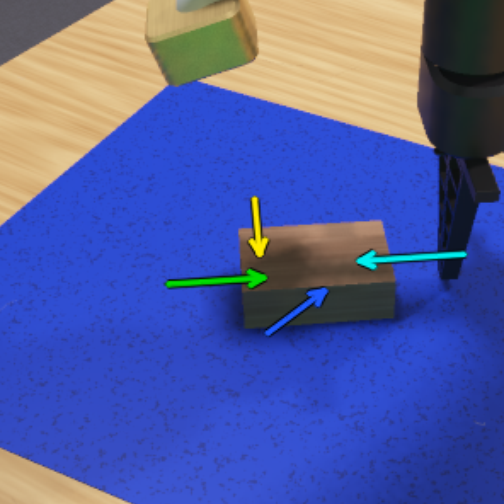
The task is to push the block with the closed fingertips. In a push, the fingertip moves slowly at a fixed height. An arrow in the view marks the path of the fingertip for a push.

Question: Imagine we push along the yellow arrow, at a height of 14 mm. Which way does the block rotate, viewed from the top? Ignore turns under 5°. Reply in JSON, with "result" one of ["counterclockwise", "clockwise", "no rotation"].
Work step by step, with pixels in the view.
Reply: The push goes from [254, 199] to [259, 253].
In the view, it goes mostly down.
The center of mass is at [315, 272].
The push's line passes left of the center of mass.
Pushing down, left of the center of mass, turns it counterclockwise.
Answer: {"result": "counterclockwise"}
